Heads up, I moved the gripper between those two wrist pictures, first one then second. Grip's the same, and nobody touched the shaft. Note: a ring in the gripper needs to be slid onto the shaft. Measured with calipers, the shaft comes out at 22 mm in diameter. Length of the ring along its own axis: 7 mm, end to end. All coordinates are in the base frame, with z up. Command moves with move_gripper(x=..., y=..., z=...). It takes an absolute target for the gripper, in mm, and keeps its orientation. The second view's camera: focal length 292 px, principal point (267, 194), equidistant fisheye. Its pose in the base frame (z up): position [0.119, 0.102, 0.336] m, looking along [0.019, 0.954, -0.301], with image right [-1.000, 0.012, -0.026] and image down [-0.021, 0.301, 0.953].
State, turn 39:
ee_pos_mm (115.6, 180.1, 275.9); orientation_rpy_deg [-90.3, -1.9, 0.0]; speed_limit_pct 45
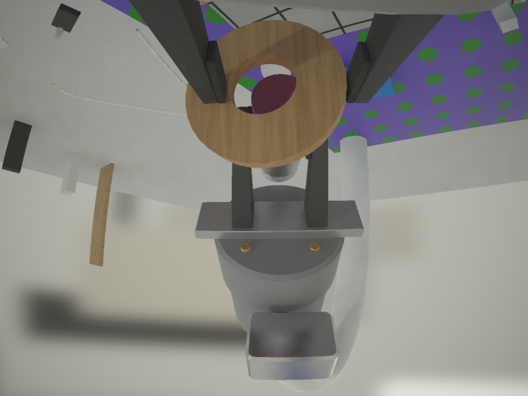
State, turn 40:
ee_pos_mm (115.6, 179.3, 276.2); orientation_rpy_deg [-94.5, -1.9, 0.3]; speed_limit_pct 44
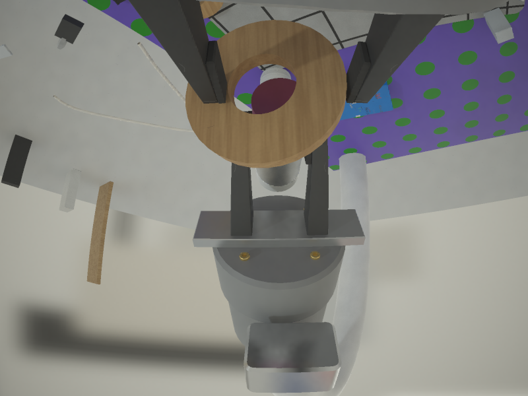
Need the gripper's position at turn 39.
(115.6, 180.1, 275.9)
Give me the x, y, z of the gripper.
(115.6, 179.3, 276.2)
